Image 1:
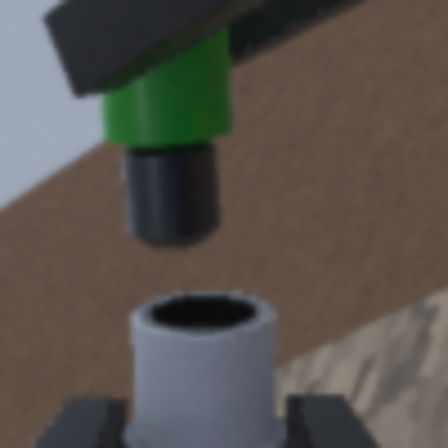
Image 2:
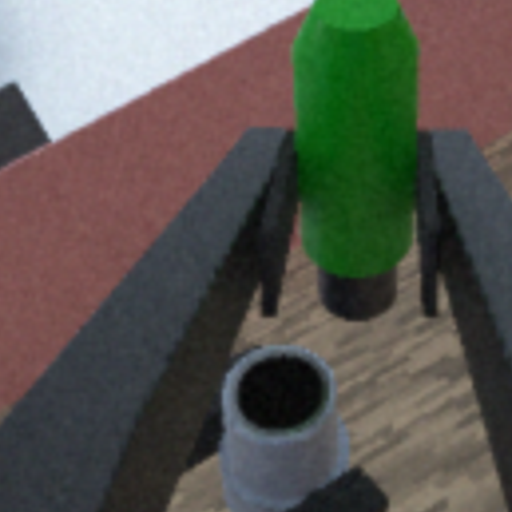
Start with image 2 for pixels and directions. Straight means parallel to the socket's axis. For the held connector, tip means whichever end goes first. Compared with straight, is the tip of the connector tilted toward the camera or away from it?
The tip is tilted 3° toward the camera.
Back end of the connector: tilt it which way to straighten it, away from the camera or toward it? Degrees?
Toward the camera, 3°
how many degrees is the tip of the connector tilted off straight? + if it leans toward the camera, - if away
+3°
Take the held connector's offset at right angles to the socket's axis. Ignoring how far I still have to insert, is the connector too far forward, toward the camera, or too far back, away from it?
It's too far back.
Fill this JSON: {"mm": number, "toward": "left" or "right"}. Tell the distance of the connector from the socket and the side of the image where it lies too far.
{"mm": 12.1, "toward": "right"}
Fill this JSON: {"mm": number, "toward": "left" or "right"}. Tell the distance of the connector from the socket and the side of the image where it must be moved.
{"mm": 12.1, "toward": "left"}
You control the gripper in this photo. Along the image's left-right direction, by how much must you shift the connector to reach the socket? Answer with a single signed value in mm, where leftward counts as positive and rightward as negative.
+12.1 mm
